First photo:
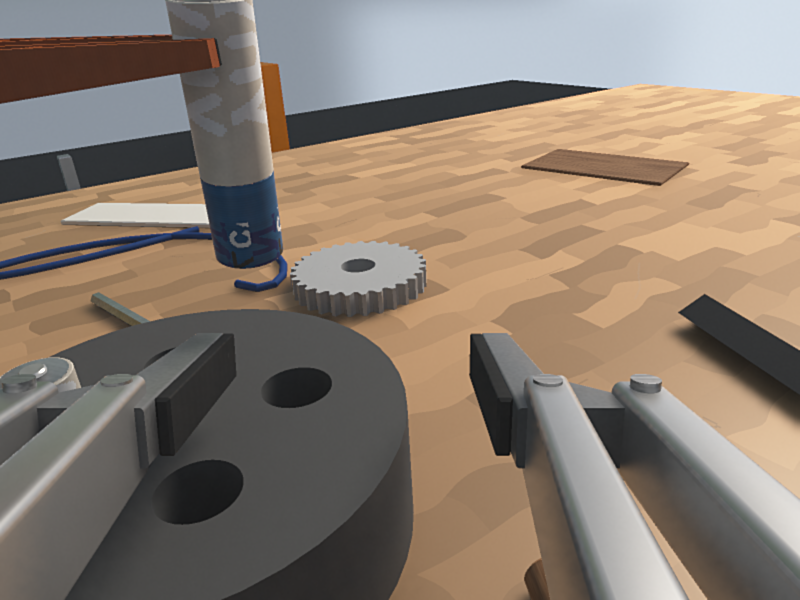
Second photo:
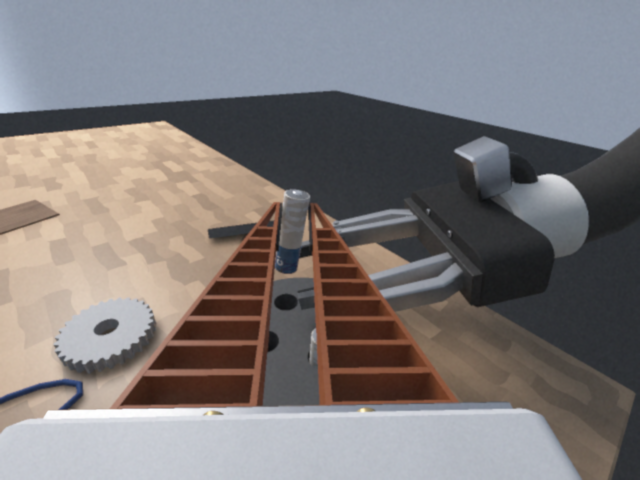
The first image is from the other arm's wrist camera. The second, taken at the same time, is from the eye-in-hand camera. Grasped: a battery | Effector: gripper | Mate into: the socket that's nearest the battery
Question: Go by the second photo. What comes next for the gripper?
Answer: Swing the battery's back end 7° left and 3° towards the camera, pivoting on its lower end. Move the battery 5.6 mm away from the camera. Then guide it straight in.
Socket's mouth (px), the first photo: (296, 386)
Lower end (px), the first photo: (250, 253)
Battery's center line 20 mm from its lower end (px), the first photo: (235, 164)
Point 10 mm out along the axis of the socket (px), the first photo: (291, 351)
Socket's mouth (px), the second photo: (286, 301)
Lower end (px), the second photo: (286, 267)
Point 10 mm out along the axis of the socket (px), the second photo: (286, 291)
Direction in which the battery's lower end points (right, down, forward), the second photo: [-0.17, 0.85, 0.49]
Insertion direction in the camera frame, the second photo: [-0.06, 0.83, 0.55]
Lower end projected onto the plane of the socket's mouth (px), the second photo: (286, 307)
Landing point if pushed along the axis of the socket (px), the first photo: (273, 387)

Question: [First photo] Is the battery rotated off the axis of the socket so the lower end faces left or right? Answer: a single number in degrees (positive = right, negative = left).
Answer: -1
